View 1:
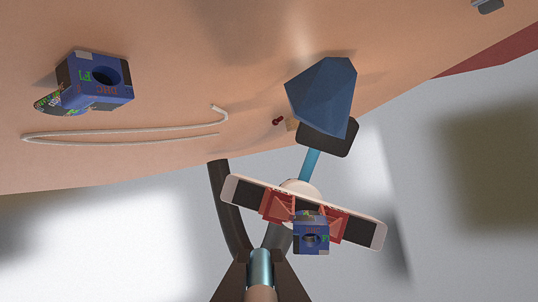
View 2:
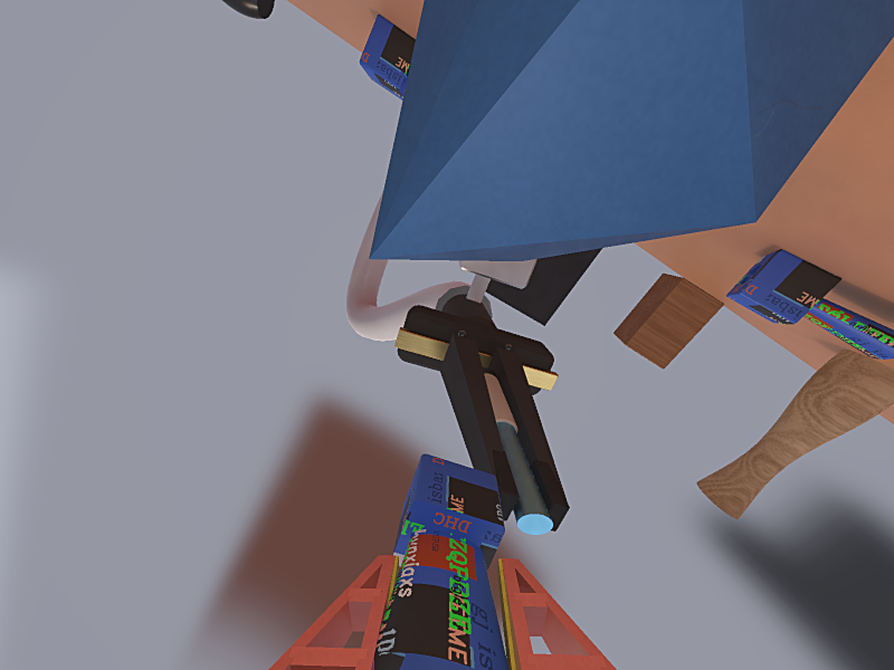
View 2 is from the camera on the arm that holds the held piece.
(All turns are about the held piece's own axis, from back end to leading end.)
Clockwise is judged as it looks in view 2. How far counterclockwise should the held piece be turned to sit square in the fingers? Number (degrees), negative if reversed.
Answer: 17.8
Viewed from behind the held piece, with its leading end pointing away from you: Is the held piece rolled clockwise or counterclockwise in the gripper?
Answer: clockwise
